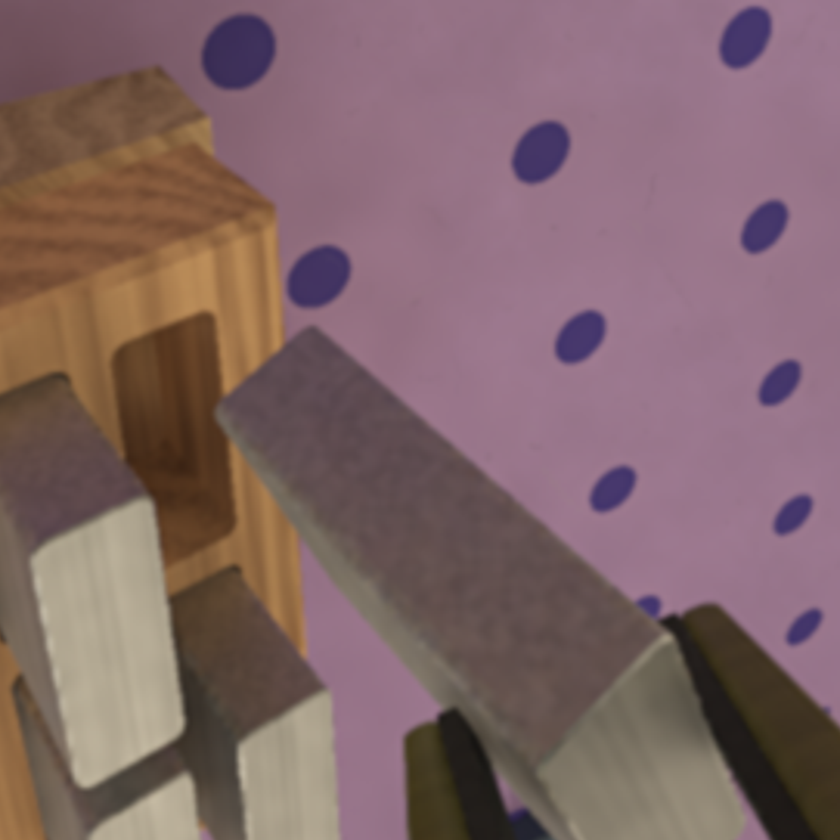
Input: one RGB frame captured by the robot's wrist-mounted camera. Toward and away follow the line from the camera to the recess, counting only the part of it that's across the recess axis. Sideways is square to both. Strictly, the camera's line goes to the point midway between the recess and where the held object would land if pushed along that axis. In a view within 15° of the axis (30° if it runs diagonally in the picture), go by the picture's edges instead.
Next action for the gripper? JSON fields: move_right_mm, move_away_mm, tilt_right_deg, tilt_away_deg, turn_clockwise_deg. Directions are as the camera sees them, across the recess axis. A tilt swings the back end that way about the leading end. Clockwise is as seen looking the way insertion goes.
{"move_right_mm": -10.4, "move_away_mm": 9.2, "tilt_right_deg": 0, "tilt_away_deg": -1, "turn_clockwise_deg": 23}

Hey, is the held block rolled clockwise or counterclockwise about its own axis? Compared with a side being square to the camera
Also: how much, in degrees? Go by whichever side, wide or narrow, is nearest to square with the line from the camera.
clockwise, 7°
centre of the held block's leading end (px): (326, 463)
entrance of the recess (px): (177, 447)
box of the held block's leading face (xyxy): [208, 317, 424, 590]
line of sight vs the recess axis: 47°
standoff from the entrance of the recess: 2.31 cm
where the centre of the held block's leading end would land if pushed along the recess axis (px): (207, 340)
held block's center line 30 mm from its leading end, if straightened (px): (556, 701)
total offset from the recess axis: 1.39 cm
